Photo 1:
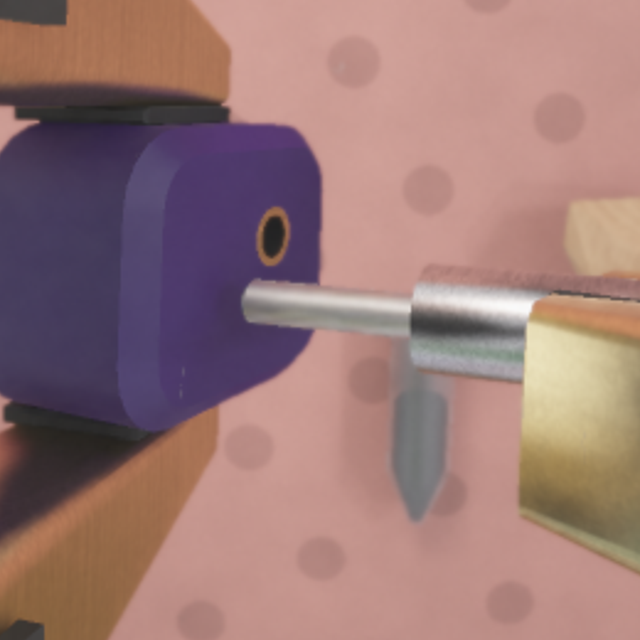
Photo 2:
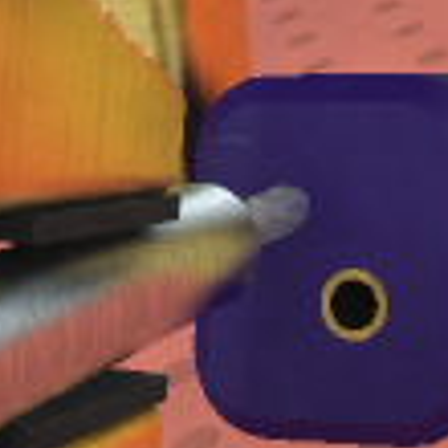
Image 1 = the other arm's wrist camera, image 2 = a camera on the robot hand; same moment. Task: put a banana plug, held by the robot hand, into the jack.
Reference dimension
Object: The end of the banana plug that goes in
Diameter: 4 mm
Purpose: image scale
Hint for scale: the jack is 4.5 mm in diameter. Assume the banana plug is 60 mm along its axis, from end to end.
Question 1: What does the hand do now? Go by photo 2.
Swing the banana plug's back end 5° up in the image, pivoting on its tip. Move the banana plug 9.7 mm down in the image and 2.1 mm towards the camera. Then guide it straight in.
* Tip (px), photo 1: (248, 300)
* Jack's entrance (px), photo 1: (273, 236)
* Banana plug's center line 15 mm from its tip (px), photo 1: (395, 314)
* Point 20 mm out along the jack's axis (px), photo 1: (449, 254)
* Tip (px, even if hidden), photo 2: (290, 206)
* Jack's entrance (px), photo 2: (354, 304)
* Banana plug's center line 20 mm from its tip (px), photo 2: (190, 250)
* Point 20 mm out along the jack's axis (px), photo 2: (261, 341)
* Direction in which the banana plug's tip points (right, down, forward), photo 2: [0.25, -0.01, 0.97]
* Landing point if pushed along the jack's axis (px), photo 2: (303, 203)
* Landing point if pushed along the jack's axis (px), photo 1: (222, 296)
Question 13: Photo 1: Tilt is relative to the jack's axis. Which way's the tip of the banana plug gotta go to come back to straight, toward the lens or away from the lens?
Away
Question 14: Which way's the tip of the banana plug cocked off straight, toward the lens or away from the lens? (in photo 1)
Toward
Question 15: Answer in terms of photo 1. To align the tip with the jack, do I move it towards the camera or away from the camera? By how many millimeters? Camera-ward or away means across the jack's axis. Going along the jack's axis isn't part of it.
7.5 mm away
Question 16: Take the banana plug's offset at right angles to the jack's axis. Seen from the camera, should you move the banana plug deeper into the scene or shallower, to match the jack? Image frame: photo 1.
Deeper
